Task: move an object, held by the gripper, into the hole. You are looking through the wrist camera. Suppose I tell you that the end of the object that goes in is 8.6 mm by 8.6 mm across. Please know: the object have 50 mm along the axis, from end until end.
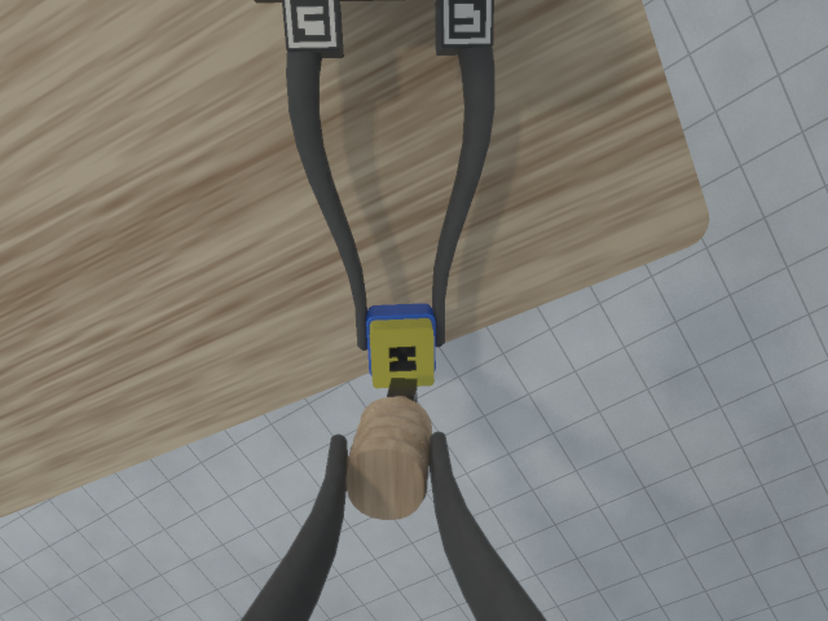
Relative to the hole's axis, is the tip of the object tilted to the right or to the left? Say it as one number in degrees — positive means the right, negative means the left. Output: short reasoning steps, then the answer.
Tip at (404, 389)
30 mm back along its center line: (394, 439)
If it were straight, that would be at (408, 440)
The difference has a component of 14.3 px to the left
At about 3.58 px/mm, that's 14.3 / 3.58 = 4.0 mm
Its tail end leans asin(4.0 / 30) = 8° that way, so its tip points to the right
=> 8

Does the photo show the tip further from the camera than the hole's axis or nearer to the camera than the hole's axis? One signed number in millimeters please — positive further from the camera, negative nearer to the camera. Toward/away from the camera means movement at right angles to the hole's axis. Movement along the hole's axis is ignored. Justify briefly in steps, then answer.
Tip at (404, 389), hole at (402, 359)
Gap along the axis ≈ 19.6 mm
Pushed straight in, it lands at (402, 363)
Its miss has a component of 4.4 px further from the camera
Scale that way ≈ 2.5 px/mm
Offset = 4.4 / 2.5 = 1.8 mm
=> 1.8

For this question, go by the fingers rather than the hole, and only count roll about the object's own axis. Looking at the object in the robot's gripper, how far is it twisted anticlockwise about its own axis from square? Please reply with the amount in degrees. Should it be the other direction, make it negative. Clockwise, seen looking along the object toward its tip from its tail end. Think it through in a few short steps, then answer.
Across its tip, its midline runs from (392, 388) to (416, 389)
Square in the fingers, that would run from (392, 388) to (416, 389)
So it's rolled about 0°
=> 0

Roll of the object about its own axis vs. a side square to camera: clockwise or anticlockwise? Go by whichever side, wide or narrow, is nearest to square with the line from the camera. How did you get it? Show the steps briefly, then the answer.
Across its tip, its midline runs from (392, 388) to (416, 389)
Square to the camera, that would run from (392, 386) to (416, 391)
So it's rolled about 11° anticlockwise
=> Anticlockwise

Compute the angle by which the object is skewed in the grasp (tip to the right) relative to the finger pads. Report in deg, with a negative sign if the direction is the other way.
8
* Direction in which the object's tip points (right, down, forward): [0.08, -0.34, 0.94]
